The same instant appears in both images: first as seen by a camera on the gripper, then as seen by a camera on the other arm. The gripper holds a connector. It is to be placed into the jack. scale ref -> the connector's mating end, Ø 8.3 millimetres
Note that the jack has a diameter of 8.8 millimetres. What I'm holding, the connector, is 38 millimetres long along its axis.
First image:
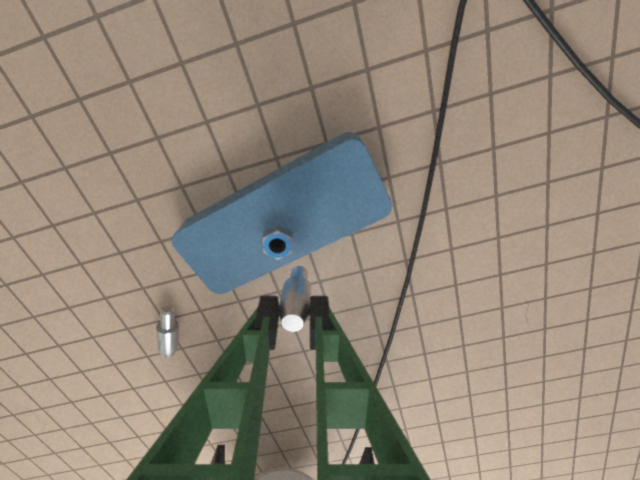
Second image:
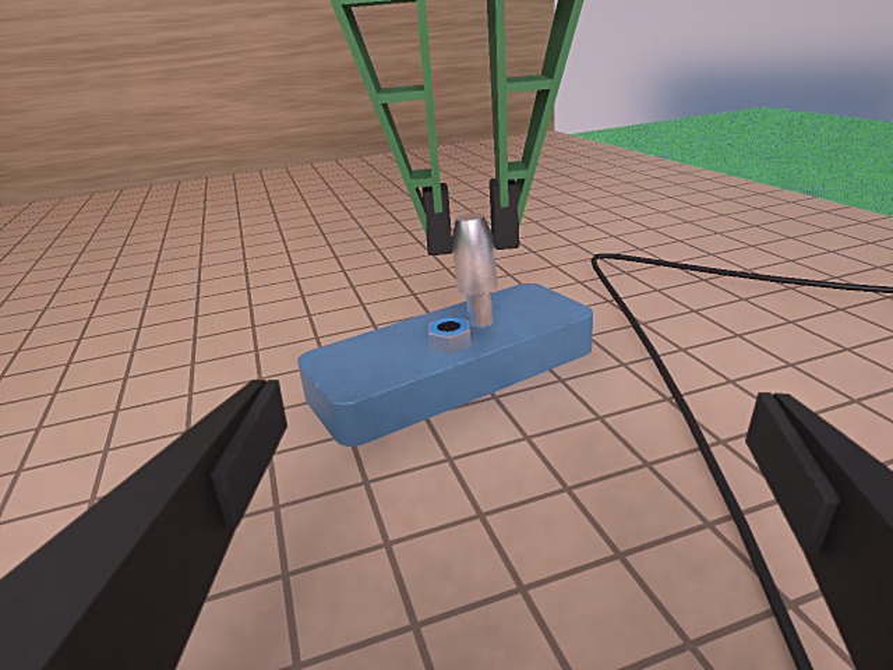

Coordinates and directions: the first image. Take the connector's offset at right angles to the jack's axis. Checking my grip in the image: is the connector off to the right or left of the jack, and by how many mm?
Right, 12.6 mm
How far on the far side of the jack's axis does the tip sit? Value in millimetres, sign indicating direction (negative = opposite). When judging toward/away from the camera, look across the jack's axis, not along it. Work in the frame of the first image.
10.2
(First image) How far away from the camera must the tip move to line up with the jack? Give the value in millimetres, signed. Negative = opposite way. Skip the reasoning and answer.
-10.2
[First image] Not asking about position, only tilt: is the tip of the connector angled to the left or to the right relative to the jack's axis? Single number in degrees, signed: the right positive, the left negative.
3
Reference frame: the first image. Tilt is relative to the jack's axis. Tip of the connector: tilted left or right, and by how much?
Right by 3°
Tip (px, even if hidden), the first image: (299, 271)
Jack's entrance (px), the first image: (277, 245)
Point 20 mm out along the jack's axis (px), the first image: (273, 267)
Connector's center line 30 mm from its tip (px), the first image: (294, 310)
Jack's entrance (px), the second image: (448, 326)
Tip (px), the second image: (481, 324)
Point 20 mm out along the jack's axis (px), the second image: (444, 275)
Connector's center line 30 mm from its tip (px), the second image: (472, 240)
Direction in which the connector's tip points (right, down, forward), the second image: [0.12, 0.89, 0.45]
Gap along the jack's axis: 5.3 mm
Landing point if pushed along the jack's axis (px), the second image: (482, 338)
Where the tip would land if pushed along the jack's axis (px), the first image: (300, 265)
